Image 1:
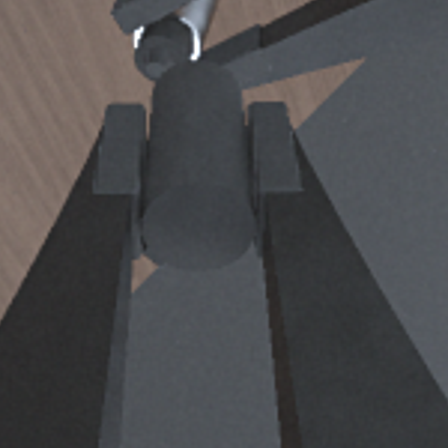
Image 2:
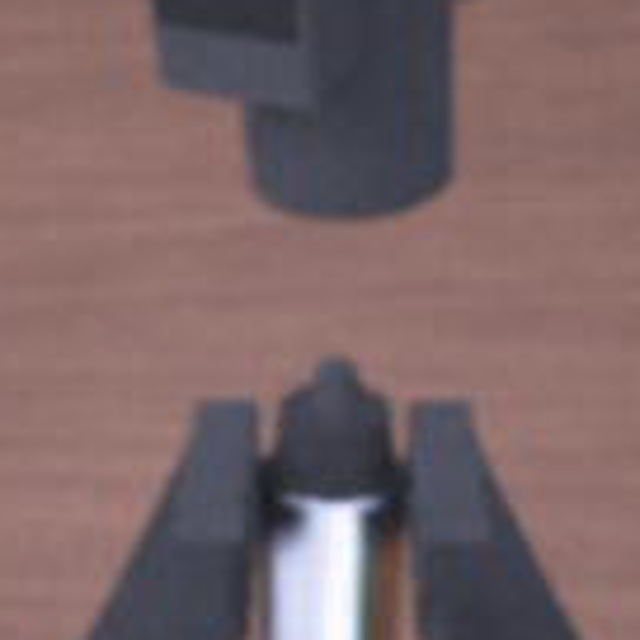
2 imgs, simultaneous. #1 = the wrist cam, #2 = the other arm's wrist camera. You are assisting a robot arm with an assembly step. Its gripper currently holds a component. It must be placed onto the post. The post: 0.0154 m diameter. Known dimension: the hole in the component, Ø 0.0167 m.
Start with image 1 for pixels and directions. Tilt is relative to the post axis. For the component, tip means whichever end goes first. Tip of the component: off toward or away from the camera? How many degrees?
Away, 4°

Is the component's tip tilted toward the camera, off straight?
No.

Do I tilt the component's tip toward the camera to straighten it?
Yes.

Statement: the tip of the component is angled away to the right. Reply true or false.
false

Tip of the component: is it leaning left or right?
Left.

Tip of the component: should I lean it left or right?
Right.

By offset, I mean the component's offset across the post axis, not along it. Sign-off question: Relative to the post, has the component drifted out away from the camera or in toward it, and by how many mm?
In toward the camera, 15 mm

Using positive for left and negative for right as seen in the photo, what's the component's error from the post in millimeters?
-12 mm

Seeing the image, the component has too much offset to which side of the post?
The right

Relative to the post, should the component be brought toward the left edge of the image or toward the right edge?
It should be brought toward the left edge.
